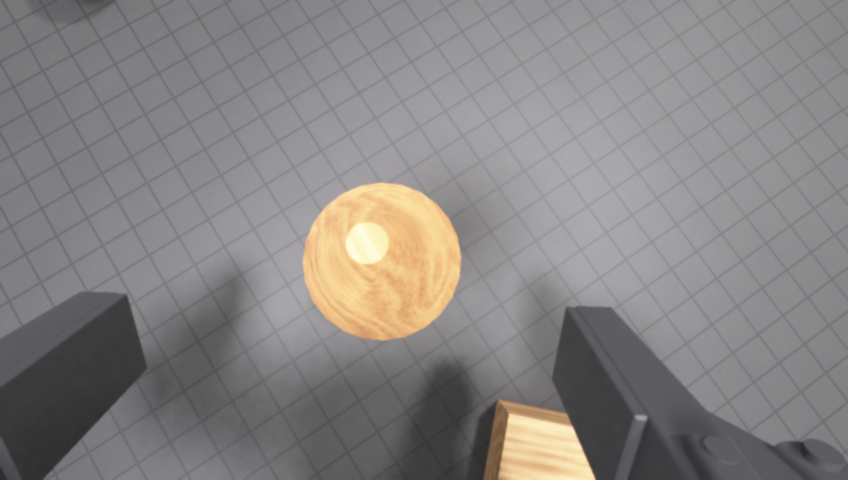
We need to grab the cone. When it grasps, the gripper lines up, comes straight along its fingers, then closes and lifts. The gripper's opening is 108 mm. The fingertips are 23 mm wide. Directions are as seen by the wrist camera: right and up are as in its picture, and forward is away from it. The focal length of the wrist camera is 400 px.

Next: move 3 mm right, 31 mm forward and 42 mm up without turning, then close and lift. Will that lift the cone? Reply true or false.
false

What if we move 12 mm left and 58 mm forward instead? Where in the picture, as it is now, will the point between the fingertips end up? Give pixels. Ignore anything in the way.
[347, 302]

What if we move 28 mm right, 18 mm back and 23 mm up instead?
[464, 250]
